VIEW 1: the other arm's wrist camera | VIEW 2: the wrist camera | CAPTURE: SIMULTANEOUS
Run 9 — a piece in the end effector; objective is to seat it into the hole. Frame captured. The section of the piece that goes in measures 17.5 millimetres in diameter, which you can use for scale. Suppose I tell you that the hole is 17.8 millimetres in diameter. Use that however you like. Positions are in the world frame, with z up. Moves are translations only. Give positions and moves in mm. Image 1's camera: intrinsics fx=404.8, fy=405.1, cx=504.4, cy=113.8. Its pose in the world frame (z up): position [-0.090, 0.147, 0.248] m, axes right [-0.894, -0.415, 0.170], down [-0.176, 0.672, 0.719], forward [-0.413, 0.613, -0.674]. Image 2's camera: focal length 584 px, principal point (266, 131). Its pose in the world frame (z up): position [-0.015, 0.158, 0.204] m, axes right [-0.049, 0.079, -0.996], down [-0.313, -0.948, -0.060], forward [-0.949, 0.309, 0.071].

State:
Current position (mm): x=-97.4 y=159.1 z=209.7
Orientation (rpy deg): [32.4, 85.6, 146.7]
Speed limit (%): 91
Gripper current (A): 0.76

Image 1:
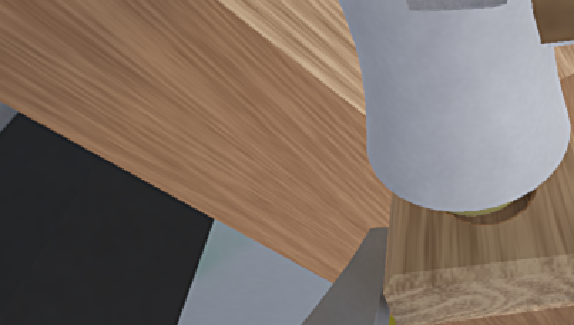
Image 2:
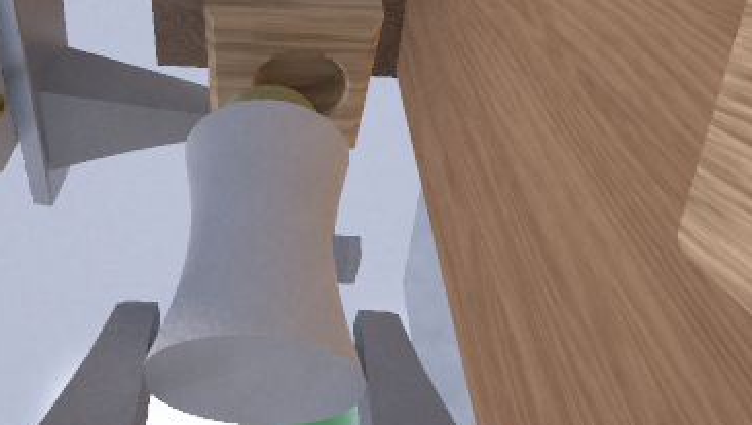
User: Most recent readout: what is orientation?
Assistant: [32.4, 85.6, 146.7]
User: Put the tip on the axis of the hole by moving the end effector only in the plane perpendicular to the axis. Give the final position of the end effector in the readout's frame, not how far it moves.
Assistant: x=-99.5 y=158.6 z=204.1
